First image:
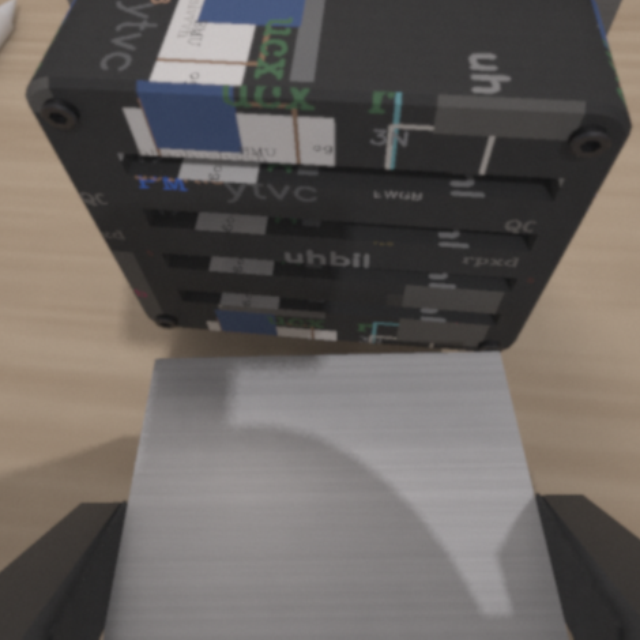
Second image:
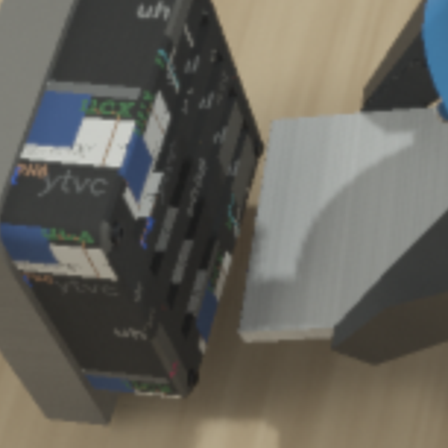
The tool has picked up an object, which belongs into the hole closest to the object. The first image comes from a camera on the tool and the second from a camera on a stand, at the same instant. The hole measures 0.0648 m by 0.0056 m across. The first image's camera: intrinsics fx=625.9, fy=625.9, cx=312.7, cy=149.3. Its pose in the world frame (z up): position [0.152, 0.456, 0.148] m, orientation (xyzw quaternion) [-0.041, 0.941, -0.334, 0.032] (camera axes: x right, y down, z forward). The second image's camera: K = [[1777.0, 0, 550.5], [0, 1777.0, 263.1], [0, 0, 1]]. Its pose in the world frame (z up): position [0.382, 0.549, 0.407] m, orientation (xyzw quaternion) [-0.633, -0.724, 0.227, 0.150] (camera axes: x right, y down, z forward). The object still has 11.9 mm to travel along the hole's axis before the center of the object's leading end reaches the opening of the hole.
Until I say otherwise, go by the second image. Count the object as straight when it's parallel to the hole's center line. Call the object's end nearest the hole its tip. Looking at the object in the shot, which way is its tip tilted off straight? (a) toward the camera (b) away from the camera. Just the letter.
b
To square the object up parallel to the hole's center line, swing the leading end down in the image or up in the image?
Up
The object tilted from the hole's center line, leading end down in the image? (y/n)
Yes
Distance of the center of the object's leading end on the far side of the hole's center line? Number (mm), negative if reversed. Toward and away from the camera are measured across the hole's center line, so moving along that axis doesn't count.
-2
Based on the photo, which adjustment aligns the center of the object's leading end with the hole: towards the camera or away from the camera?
Away
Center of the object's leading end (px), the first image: (326,360)
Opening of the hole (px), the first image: (335,307)
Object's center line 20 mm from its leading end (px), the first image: (329,473)
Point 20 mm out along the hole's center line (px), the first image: (327,409)
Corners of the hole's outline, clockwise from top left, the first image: (177,289), (501,314), (495,326), (182,301)
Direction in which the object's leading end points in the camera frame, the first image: [-0.01, -0.69, 0.72]
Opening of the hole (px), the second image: (216,225)
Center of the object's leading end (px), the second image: (258,227)
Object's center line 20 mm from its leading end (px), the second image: (333,222)
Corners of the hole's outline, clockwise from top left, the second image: (244,116), (248,129), (186,340), (181,329)
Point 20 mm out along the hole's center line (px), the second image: (291,232)
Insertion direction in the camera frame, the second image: [-0.99, -0.09, 0.14]
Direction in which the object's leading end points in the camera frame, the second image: [-0.98, 0.06, 0.18]
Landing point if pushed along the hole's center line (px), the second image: (213,223)
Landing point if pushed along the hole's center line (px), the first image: (331,302)
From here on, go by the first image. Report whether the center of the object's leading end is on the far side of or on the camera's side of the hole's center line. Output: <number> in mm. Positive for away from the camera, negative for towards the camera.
-2
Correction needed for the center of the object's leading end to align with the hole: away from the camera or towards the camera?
Away
